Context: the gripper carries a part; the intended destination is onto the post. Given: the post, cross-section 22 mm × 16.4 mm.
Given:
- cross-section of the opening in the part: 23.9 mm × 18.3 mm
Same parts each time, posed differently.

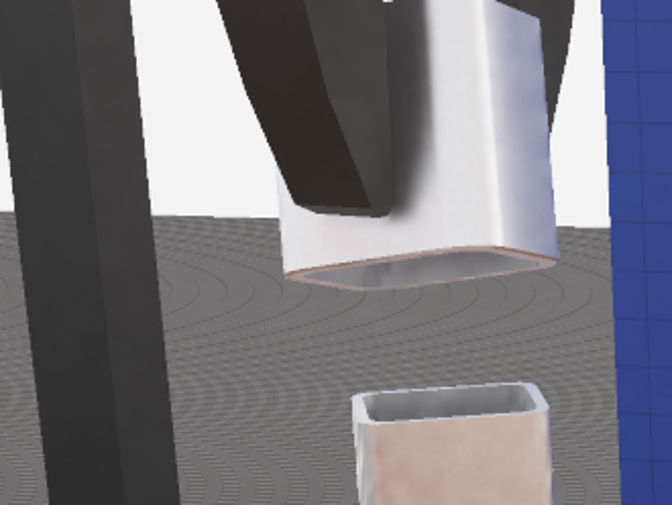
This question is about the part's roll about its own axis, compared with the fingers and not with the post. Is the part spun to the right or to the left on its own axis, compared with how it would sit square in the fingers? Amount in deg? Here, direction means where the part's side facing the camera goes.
Right, 6.5 deg
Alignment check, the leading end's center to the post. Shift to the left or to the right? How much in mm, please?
Right, 2.0 mm
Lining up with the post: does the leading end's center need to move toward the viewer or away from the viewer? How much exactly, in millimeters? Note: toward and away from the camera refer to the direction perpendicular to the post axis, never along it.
Toward, 1.8 mm
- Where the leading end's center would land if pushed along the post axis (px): [431, 399]

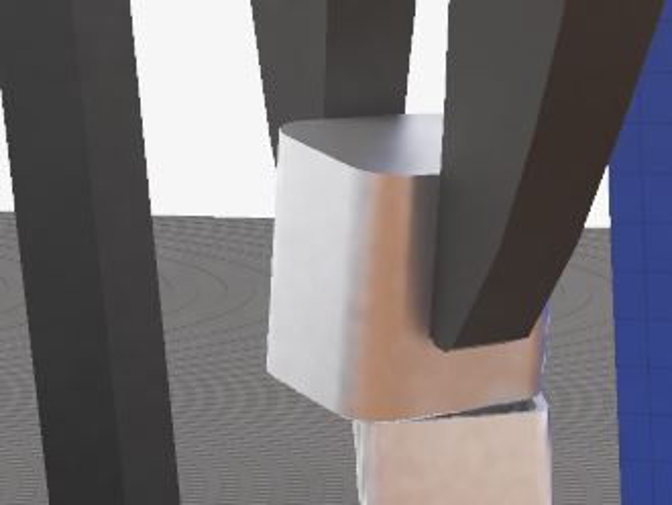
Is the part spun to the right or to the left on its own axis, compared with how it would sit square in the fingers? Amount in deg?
0.0 deg
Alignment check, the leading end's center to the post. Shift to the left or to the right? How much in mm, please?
Right, 4.9 mm
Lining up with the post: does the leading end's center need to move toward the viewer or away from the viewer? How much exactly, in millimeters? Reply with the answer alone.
Away, 0.2 mm
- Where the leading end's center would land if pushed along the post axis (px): [406, 405]

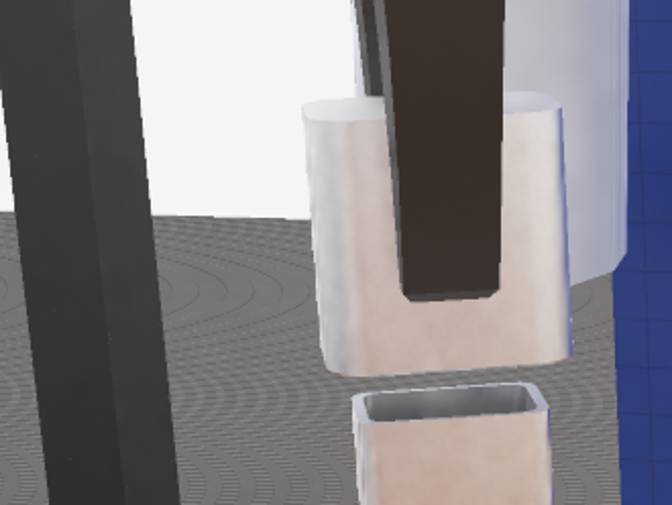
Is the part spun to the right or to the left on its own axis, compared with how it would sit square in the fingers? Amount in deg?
0.0 deg
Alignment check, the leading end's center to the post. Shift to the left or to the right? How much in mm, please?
0.0 mm
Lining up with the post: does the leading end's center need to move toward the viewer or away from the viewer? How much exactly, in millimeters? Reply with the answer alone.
0.0 mm
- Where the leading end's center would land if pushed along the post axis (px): [449, 402]

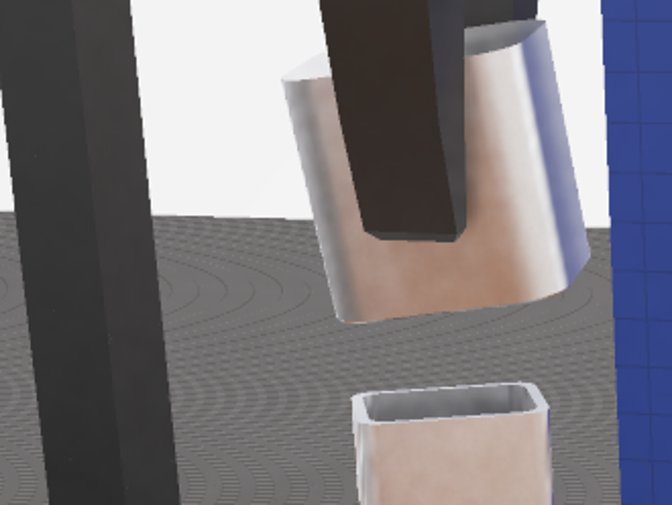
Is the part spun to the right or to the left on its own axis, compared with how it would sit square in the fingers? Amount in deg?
Left, 0.2 deg
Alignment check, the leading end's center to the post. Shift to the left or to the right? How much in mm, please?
Left, 2.8 mm
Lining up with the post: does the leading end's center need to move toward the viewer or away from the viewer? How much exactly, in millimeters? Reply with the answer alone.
Toward, 6.4 mm
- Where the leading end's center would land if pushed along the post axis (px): [471, 389]

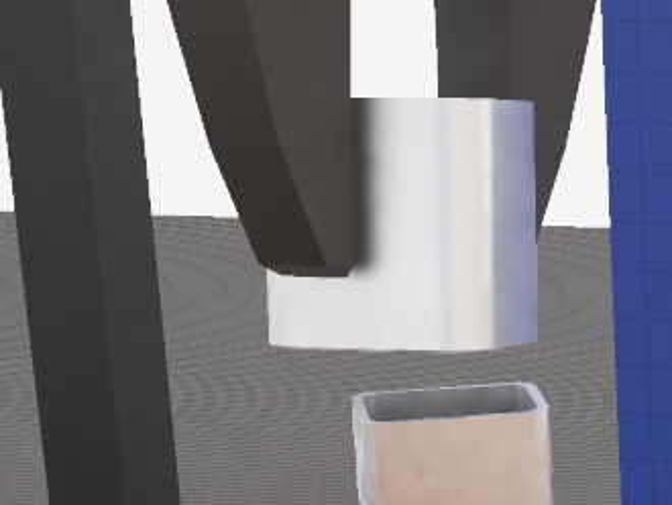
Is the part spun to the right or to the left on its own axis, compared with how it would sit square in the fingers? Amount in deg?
Right, 18.9 deg
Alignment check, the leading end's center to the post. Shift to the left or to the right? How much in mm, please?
Right, 4.7 mm
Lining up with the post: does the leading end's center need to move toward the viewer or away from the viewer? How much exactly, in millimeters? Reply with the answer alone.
Toward, 5.4 mm
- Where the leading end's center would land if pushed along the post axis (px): [408, 394]

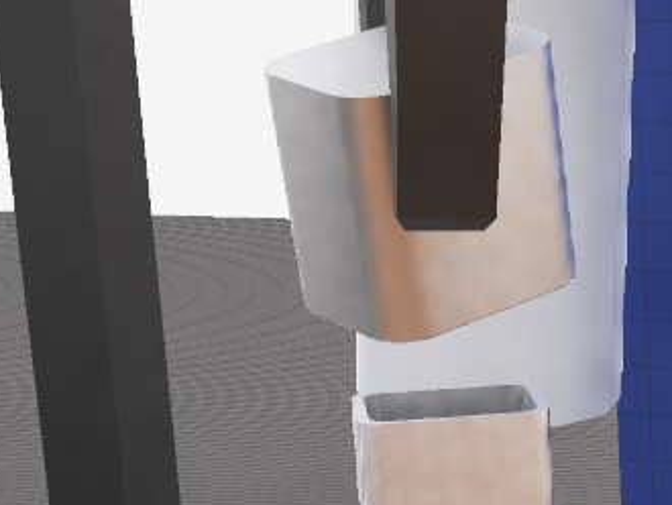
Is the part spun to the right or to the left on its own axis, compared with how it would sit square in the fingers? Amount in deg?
Right, 28.2 deg
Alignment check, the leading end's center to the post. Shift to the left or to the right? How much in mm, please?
Right, 0.1 mm
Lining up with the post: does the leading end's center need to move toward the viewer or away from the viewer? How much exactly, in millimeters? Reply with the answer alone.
Toward, 3.0 mm
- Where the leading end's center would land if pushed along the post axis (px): [448, 396]

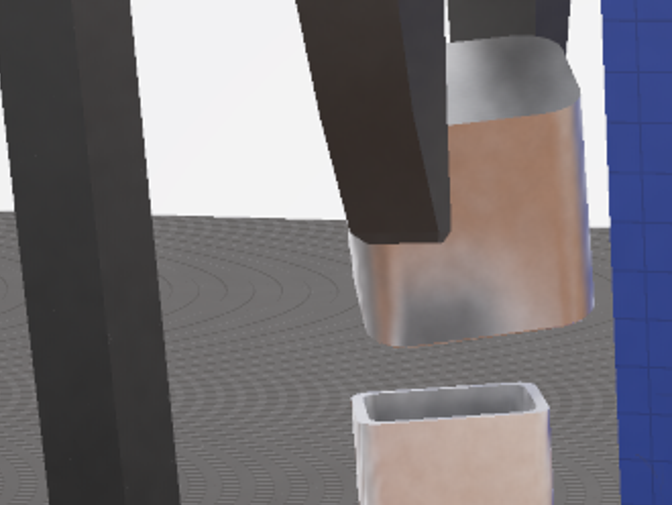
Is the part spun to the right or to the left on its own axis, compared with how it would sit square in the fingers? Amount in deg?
Right, 27.0 deg
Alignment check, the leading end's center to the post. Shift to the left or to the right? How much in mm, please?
Left, 3.7 mm
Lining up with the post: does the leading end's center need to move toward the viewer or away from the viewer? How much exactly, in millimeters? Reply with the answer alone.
Toward, 20.3 mm
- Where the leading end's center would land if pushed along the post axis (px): [477, 364]

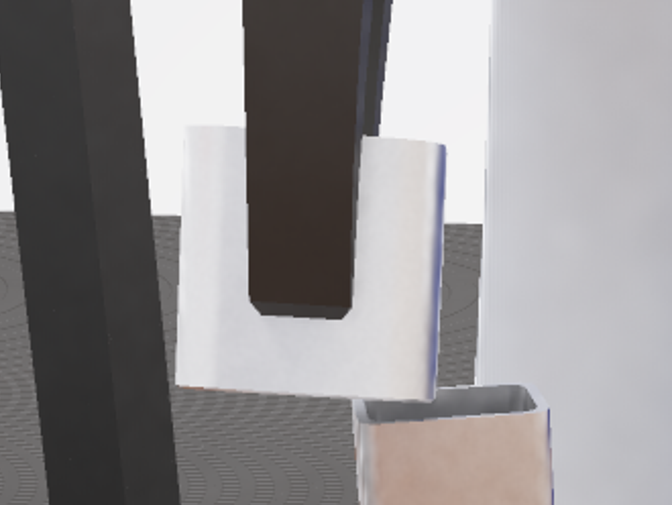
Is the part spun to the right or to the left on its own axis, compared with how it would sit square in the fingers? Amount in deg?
0.0 deg
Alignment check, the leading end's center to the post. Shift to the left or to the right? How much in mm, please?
Right, 15.8 mm
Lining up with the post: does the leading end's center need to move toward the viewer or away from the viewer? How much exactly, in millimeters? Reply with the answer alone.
Away, 7.4 mm
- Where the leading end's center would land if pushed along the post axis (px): [311, 425]
